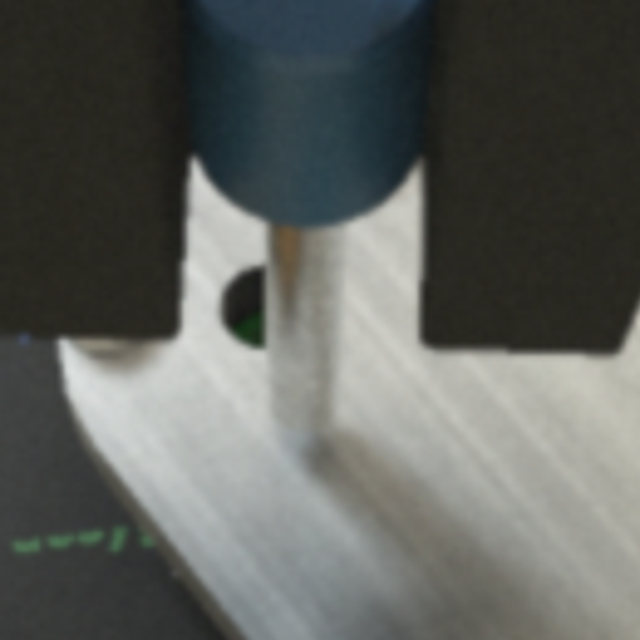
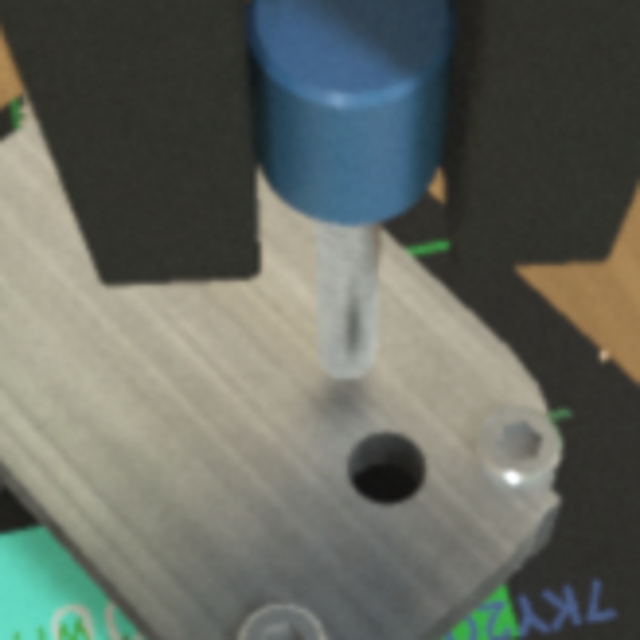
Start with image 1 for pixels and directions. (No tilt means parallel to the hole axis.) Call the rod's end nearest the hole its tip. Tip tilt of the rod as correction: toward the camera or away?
As correction, the tip should be tilted 2° away from the camera.
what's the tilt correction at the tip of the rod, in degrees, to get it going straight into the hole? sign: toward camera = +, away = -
-2°
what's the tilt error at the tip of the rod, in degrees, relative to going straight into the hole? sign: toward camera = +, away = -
+2°
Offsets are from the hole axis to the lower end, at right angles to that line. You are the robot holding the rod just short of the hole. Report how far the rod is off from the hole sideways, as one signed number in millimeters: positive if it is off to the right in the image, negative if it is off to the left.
+2.0 mm
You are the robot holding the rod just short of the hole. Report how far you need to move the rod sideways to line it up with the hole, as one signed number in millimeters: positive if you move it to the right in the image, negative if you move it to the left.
-2.0 mm
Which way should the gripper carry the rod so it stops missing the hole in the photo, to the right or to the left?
It should carry it to the left.
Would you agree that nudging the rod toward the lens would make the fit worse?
Yes
